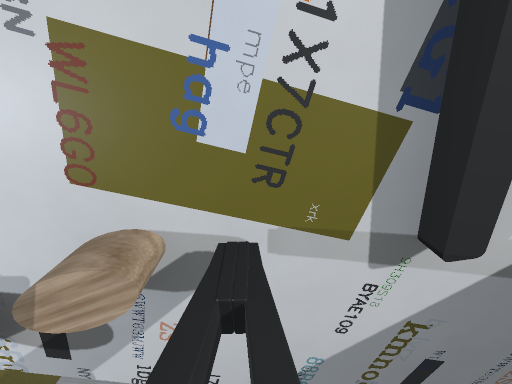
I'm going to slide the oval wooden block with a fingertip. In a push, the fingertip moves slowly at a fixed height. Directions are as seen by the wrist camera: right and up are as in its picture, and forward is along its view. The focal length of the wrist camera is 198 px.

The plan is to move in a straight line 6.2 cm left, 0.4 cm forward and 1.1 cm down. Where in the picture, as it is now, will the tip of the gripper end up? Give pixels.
(145, 270)

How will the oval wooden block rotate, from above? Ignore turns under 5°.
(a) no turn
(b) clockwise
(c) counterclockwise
a
